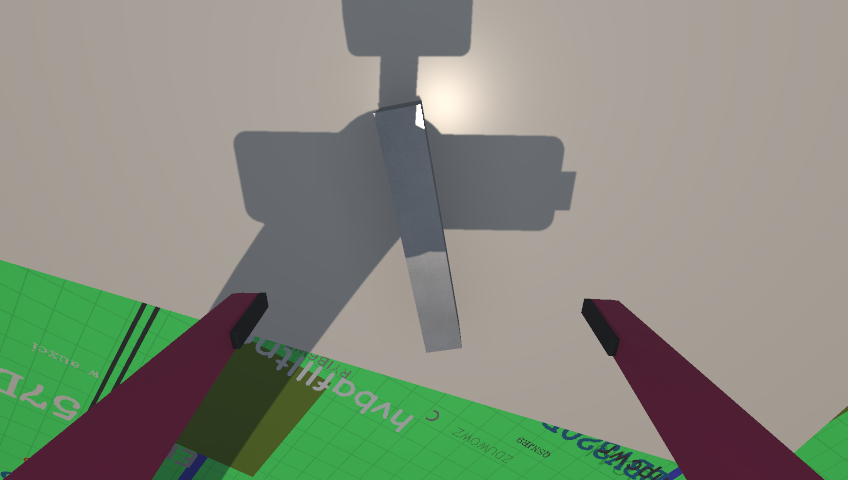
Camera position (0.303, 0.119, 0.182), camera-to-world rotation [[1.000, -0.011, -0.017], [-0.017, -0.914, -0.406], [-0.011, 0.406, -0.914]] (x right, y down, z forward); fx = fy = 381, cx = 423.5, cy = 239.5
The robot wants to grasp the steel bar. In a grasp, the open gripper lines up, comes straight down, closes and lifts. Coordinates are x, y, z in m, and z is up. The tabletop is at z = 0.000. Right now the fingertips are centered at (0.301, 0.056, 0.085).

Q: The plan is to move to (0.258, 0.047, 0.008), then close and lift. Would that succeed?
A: No

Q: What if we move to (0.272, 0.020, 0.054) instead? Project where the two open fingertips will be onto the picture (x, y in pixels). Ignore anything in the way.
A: (243, 331) and (471, 335)

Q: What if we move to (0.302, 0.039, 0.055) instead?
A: (307, 294) and (549, 298)

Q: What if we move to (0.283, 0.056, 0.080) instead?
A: (215, 291) and (516, 296)

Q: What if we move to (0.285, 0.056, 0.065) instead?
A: (245, 267) and (514, 272)

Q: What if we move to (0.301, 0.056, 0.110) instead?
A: (229, 355) and (621, 362)

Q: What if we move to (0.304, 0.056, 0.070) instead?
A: (293, 274) and (575, 279)

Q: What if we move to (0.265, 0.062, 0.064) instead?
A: (182, 251) and (455, 256)

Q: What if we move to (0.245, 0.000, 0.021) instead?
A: (227, 324) and (409, 327)
